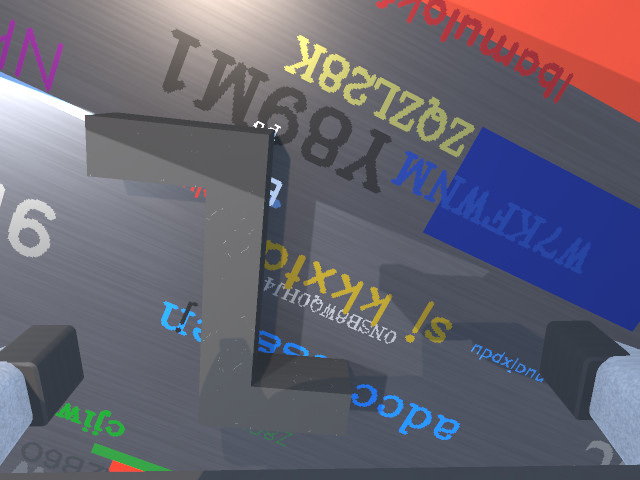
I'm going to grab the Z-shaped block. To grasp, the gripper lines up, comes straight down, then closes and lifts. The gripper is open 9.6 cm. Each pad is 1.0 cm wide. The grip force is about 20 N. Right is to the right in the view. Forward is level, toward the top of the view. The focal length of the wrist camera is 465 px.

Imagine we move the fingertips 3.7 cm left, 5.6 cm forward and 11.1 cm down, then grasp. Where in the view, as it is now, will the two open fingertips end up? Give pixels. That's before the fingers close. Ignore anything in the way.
(98, 81) and (339, 81)

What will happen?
The fingers miss it, and close on air.
